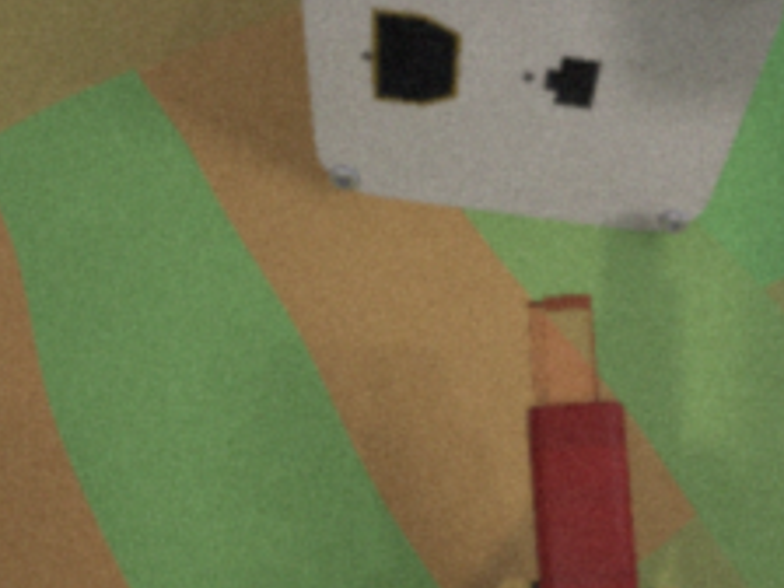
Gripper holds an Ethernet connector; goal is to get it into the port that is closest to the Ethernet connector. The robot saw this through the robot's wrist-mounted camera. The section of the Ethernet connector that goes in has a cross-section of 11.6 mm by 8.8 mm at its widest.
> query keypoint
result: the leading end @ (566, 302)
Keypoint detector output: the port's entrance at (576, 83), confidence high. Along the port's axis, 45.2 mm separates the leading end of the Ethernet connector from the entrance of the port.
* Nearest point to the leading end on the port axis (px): (558, 305)
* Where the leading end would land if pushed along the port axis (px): (583, 80)
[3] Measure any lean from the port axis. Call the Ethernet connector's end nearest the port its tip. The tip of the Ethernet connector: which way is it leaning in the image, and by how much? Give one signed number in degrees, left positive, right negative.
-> 8°
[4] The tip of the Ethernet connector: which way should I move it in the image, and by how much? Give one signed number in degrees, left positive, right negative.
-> -8°
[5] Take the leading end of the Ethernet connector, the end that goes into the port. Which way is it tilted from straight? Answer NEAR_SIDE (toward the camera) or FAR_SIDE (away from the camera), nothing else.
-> NEAR_SIDE
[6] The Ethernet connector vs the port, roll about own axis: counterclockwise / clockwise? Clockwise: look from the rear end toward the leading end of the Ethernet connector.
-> Counterclockwise
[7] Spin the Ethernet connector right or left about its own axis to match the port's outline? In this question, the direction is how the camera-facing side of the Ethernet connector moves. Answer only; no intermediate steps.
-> Right
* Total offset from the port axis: 1.4 mm
